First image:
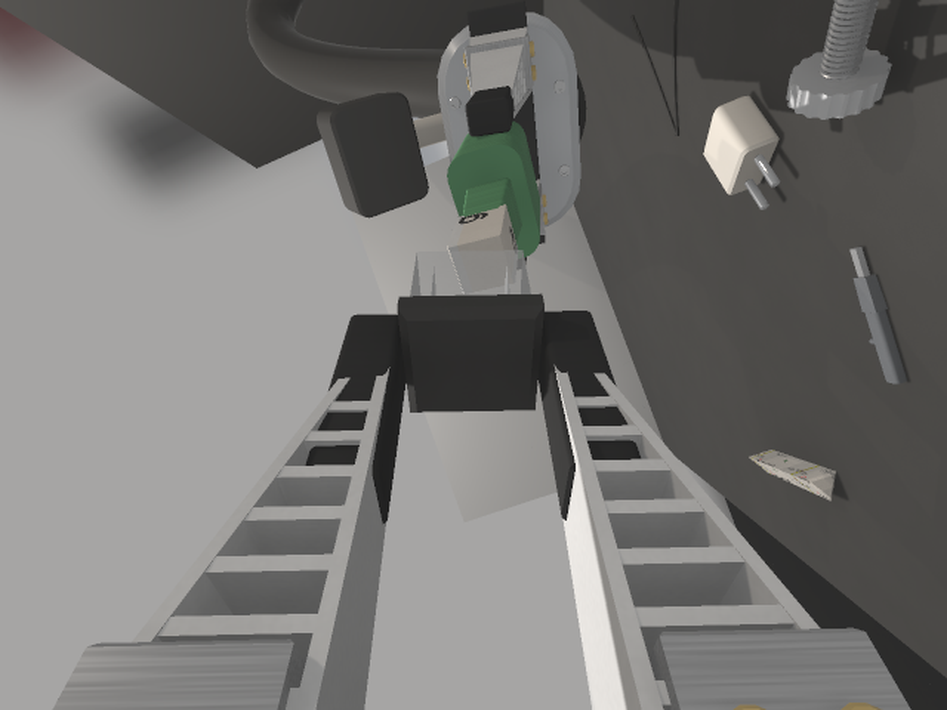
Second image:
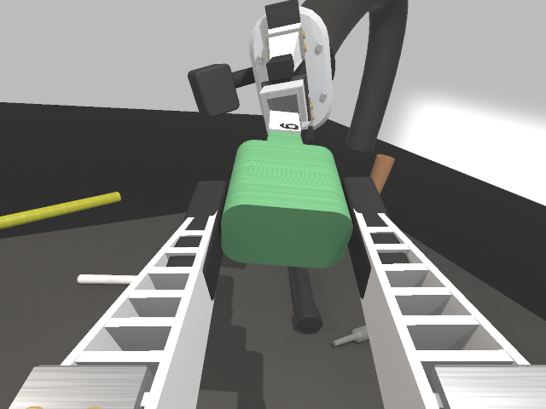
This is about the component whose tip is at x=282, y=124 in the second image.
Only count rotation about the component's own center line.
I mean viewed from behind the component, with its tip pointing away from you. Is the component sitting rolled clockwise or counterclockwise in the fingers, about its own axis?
clockwise

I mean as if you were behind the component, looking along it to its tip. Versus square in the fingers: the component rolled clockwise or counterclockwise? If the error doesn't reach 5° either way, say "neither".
clockwise

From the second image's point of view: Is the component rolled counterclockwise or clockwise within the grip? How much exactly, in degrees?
clockwise, 8°

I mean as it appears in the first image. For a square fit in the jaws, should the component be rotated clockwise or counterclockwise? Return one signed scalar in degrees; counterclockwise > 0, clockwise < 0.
-8
